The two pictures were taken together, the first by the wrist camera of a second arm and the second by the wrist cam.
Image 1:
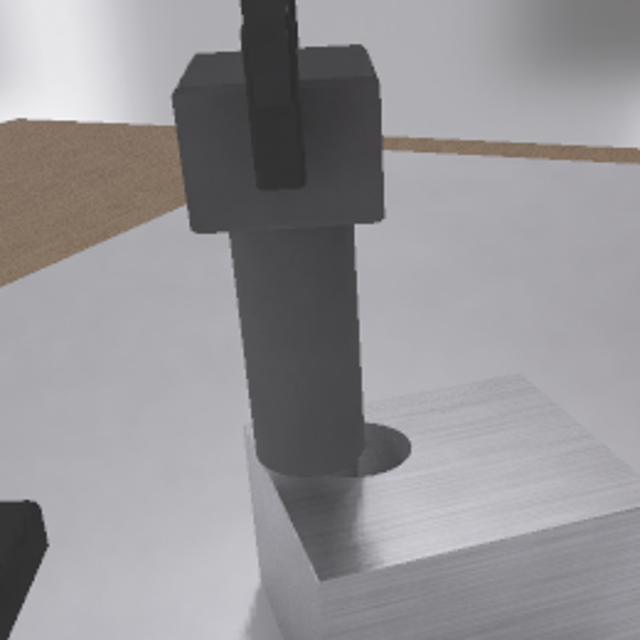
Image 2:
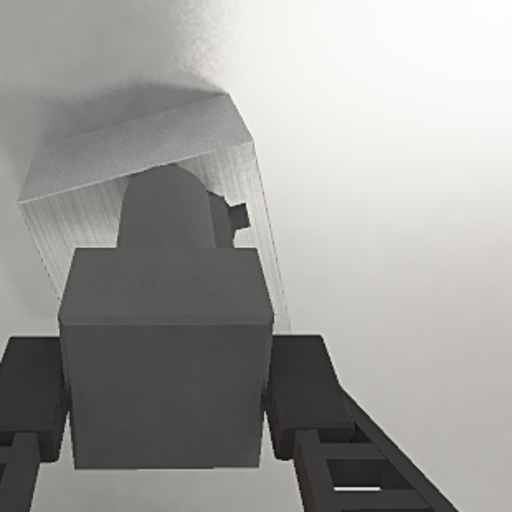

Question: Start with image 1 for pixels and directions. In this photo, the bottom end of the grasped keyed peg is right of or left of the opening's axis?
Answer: Left
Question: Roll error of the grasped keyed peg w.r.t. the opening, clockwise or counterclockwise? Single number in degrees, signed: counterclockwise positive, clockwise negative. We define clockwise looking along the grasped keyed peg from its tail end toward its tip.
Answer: -14.8
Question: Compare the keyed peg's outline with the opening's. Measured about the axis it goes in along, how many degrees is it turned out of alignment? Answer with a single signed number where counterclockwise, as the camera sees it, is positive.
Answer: -14.8 degrees
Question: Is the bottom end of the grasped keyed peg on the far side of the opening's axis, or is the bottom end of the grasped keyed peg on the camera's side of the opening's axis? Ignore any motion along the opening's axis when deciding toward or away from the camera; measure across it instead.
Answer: Camera's side
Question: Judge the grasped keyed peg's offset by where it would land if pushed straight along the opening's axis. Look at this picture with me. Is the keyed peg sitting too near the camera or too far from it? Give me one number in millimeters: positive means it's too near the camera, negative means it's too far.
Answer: +7.1 mm
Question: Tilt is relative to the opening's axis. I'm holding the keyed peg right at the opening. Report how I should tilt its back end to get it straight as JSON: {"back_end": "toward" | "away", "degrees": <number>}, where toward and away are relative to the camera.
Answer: {"back_end": "away", "degrees": 3.1}
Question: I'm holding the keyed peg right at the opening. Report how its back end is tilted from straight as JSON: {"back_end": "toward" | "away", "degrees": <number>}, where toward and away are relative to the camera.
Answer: {"back_end": "toward", "degrees": 3.1}
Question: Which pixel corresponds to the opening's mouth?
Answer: [355, 448]
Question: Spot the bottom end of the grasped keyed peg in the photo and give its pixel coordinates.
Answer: [310, 446]
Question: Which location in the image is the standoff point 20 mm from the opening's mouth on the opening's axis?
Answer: [351, 359]
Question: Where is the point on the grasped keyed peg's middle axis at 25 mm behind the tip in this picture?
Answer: [300, 330]
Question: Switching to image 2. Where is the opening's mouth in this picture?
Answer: [192, 229]
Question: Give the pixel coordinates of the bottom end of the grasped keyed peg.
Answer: [166, 206]
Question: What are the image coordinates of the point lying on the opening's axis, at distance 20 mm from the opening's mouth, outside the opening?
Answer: [200, 267]
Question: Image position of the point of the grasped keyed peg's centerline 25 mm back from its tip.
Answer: [166, 255]
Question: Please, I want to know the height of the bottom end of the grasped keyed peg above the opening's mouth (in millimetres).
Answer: 5.2
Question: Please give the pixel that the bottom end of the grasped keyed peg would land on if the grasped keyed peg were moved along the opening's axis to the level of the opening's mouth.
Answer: [165, 198]
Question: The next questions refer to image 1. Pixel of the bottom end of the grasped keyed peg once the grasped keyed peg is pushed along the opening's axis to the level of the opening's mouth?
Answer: [312, 469]
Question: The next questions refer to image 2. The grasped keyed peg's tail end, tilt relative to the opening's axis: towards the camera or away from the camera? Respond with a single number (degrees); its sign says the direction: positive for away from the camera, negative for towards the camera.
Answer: -0.9
